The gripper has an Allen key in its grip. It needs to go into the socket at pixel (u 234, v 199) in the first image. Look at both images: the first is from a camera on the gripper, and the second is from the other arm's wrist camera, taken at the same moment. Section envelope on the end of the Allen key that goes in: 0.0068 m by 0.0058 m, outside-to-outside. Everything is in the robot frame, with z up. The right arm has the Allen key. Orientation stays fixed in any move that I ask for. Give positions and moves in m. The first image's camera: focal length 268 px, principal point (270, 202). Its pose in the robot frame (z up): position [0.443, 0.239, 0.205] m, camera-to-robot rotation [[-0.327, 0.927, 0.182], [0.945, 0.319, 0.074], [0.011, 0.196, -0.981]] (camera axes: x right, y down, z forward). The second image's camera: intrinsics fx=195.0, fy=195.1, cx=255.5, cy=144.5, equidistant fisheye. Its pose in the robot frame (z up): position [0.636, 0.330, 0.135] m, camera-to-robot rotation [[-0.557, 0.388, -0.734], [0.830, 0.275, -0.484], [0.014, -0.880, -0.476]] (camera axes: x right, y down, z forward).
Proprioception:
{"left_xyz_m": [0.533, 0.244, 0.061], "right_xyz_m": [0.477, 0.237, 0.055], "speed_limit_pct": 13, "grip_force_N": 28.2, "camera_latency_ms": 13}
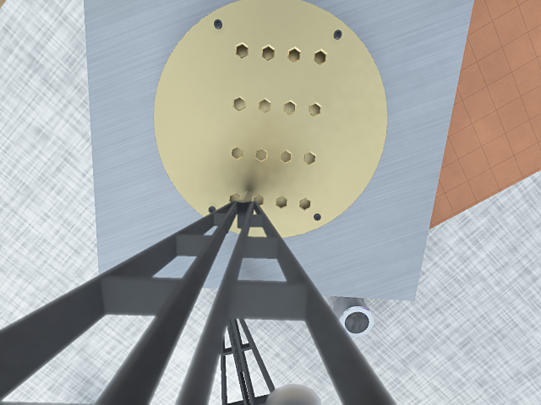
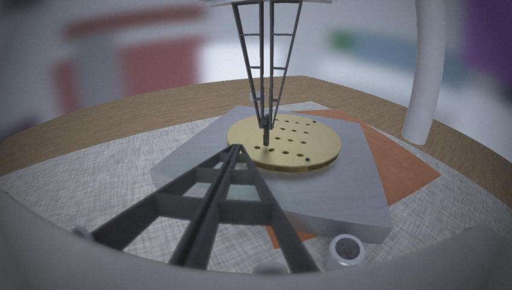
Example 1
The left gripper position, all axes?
[0.533, 0.244, 0.061]
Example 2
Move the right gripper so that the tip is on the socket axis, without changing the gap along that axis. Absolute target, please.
[0.483, 0.229, 0.055]
